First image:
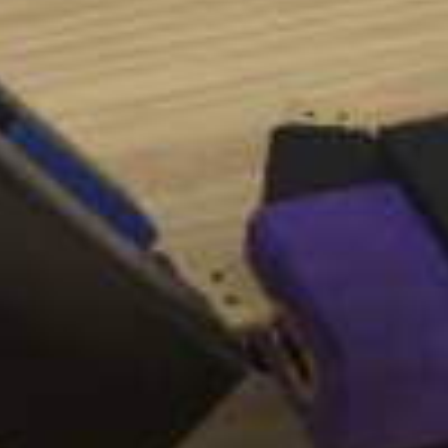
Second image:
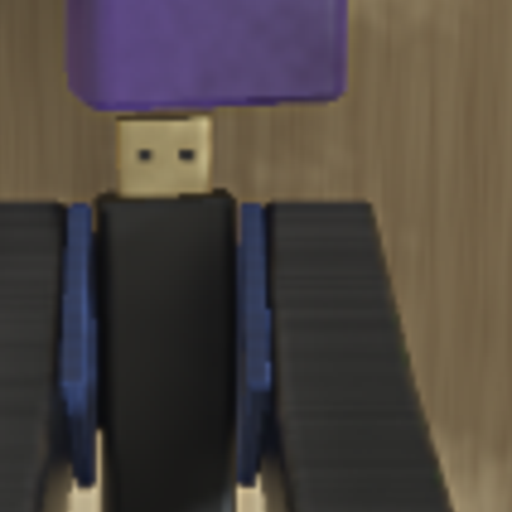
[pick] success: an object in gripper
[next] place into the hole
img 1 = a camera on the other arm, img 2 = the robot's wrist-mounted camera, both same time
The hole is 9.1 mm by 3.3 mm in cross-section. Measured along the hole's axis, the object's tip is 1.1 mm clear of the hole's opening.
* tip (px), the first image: (259, 292)
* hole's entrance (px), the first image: (293, 350)
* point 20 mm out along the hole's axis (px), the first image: (74, 397)
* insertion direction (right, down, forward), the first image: [0.95, -0.22, 0.20]
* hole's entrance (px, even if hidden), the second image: (223, 97)
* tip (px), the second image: (163, 115)
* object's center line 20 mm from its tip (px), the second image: (166, 337)
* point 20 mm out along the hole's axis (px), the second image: (224, 314)
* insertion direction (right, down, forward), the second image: [-0.01, -0.97, -0.24]
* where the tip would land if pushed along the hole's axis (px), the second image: (163, 102)
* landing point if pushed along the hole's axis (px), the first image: (270, 290)
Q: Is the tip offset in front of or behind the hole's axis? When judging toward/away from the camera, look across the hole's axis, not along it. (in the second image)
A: in front
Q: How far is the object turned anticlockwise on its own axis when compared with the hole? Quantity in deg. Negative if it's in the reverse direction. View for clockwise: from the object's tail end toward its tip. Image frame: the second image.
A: 2.9
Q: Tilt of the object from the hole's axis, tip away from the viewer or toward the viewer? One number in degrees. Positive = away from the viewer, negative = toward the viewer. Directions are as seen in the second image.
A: 0.3
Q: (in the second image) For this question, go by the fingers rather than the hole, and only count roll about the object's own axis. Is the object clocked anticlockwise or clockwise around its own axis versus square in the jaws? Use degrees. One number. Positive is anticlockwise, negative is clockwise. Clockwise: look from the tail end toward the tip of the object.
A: -9.2
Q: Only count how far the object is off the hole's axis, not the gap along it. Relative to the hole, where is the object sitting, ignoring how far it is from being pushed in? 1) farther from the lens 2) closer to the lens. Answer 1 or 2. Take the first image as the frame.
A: 1
